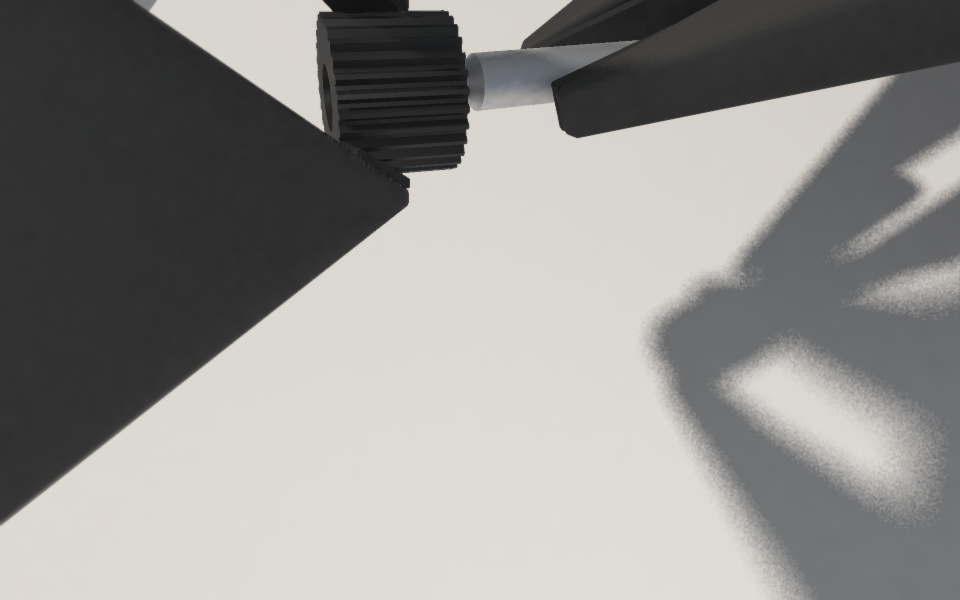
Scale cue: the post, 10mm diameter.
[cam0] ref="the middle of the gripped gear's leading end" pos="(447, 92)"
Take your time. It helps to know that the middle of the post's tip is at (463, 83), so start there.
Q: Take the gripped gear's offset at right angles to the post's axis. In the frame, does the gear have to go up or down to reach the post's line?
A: It has to go up in the frame.
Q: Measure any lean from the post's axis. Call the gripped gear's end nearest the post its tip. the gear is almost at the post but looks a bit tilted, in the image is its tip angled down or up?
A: its tip is angled down.
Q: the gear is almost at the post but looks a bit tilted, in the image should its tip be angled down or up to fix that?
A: its tip should be angled up.
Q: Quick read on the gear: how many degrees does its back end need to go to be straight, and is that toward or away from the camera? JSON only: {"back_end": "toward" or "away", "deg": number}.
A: {"back_end": "toward", "deg": 4}
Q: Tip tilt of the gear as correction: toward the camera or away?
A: As correction, the tip should be tilted 4° away from the camera.
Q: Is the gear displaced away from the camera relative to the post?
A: No
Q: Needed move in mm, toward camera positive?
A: -2.8 mm
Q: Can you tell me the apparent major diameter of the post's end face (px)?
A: 35
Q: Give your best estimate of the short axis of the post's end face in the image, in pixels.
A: 12
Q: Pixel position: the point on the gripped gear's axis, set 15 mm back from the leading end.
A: (360, 96)
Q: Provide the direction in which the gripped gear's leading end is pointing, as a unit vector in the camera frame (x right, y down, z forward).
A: [0.95, -0.13, 0.29]
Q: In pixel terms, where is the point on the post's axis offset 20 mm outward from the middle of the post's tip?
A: (352, 93)
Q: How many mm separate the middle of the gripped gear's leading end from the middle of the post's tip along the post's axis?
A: 4.2 mm
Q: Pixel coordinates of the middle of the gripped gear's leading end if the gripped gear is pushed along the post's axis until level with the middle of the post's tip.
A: (469, 89)
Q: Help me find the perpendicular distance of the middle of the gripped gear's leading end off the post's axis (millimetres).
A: 3.1
